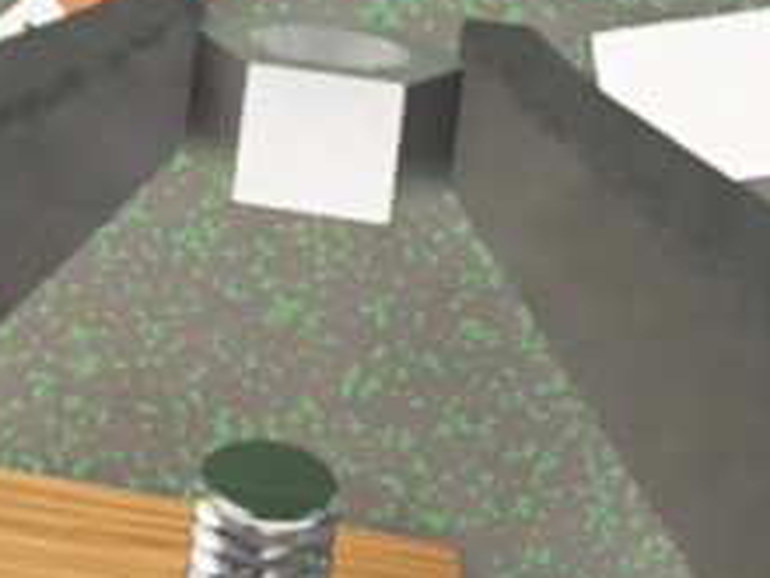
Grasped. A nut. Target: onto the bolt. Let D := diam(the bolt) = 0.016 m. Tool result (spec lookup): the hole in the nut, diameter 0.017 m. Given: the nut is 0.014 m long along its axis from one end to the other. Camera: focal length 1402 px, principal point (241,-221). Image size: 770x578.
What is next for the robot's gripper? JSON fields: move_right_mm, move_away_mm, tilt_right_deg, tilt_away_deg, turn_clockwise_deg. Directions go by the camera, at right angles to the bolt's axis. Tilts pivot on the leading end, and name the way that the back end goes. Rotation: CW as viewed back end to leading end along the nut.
{"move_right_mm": -0.7, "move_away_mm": 0.7, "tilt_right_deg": 0, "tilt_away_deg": -2, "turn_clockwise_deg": 0}
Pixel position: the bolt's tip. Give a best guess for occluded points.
(270,476)
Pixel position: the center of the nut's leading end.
(314,171)
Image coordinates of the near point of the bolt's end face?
(265,516)
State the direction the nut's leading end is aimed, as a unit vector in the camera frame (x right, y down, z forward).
[-0.12, 0.99, 0.05]
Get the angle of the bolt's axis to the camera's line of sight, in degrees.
59.0
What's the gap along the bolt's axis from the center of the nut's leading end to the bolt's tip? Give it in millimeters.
34.5 mm
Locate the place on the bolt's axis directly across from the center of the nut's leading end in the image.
(308,168)
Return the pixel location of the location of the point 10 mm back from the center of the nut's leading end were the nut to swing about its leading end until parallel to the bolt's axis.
(326,79)
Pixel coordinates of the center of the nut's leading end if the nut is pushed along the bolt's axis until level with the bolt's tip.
(276,481)
